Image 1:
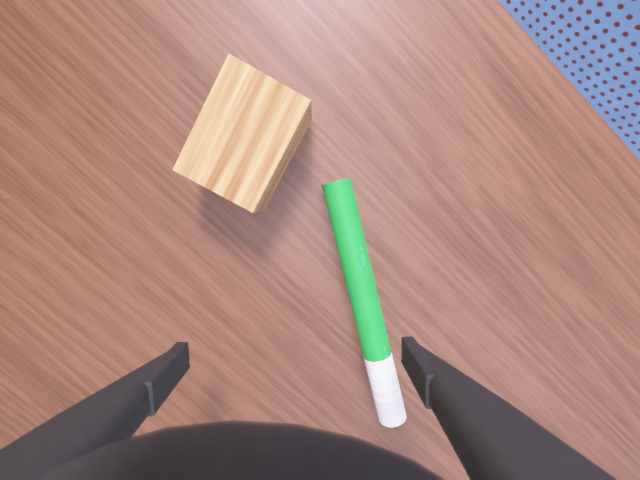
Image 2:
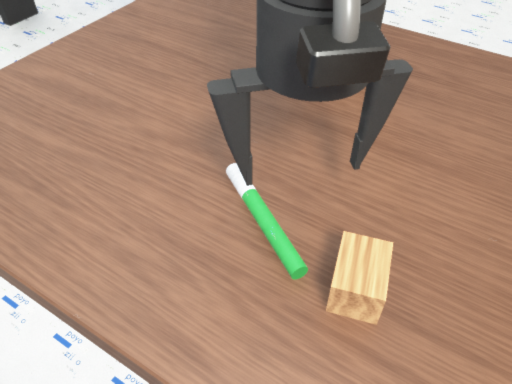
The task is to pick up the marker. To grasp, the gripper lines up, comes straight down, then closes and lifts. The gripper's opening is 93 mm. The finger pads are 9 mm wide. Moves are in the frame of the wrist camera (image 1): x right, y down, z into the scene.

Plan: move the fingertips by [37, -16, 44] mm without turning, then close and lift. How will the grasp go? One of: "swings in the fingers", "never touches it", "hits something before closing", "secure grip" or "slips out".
secure grip

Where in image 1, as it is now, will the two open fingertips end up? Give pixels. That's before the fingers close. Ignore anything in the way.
[285, 300] and [447, 296]

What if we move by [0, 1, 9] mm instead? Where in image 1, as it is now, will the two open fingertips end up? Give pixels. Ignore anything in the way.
[197, 351] and [396, 346]

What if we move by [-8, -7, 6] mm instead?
[177, 335] and [380, 330]

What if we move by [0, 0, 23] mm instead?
[207, 339] and [390, 334]

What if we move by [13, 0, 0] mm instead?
[218, 354] and [430, 349]

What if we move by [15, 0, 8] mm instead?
[229, 349] and [429, 344]

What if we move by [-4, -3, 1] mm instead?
[181, 346] and [391, 341]
